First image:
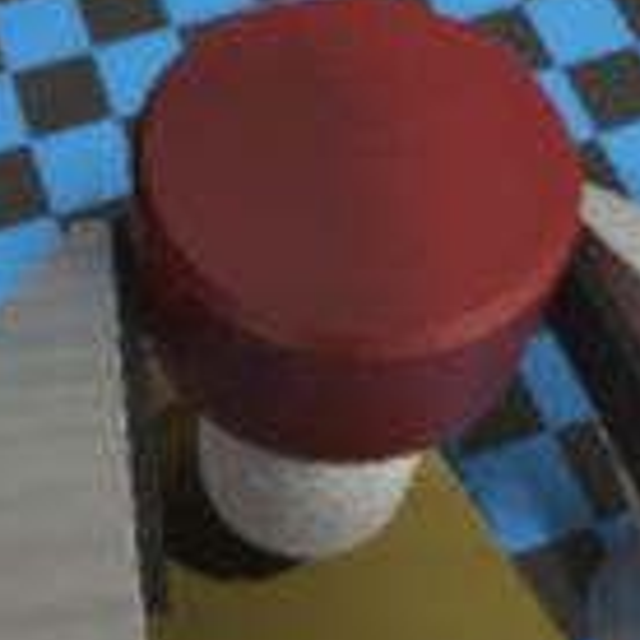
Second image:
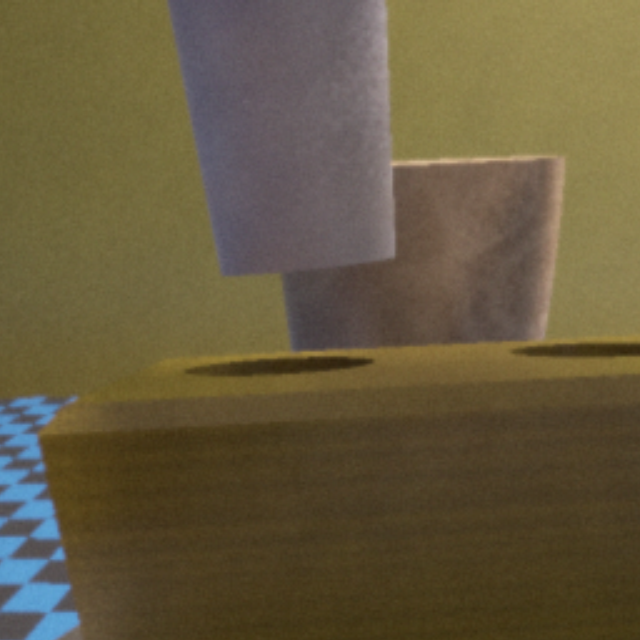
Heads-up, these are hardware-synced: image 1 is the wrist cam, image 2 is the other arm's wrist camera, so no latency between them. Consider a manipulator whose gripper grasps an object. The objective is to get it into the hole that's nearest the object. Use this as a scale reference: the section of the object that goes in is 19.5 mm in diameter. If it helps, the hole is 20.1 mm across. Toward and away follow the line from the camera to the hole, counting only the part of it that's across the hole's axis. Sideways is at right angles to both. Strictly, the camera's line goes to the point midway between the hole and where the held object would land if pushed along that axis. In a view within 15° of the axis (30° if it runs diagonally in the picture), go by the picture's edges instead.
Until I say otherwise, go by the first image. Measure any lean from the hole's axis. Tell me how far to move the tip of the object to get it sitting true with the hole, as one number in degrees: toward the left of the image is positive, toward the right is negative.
6°

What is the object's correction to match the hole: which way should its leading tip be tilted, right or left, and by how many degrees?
Left, 6 degrees

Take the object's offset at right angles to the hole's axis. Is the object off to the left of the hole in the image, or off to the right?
It's off to the right.
